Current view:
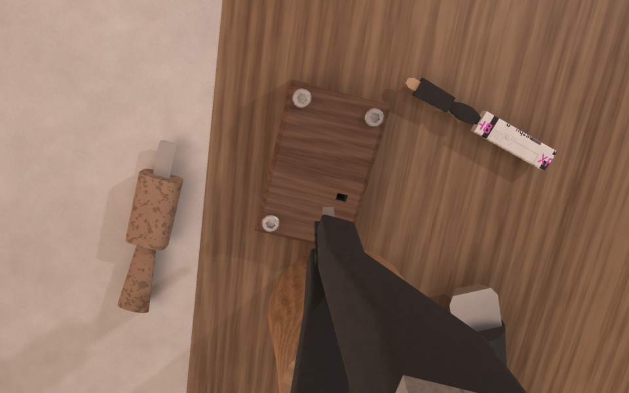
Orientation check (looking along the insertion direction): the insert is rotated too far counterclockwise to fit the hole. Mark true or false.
True

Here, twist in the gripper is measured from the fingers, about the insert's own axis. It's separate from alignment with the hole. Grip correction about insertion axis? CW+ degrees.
+15.3°

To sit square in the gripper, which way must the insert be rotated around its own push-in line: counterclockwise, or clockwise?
It must be rotated clockwise, by 15.3 degrees.

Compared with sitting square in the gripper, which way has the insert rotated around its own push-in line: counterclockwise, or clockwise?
It has rotated counterclockwise, by 15.3 degrees.

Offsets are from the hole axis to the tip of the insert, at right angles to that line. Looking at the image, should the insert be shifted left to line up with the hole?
No

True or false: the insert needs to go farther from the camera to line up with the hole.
True

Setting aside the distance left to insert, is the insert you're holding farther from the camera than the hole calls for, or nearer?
Nearer

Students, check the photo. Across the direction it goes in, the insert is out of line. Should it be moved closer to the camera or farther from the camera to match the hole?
Farther
